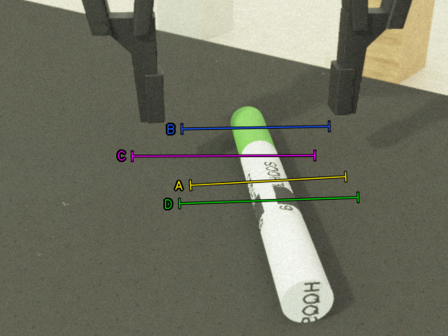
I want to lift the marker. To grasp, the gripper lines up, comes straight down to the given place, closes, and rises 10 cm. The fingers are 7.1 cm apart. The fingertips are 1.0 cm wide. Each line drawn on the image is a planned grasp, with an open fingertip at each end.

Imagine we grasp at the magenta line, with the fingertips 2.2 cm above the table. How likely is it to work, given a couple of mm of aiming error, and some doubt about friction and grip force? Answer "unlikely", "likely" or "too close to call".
unlikely
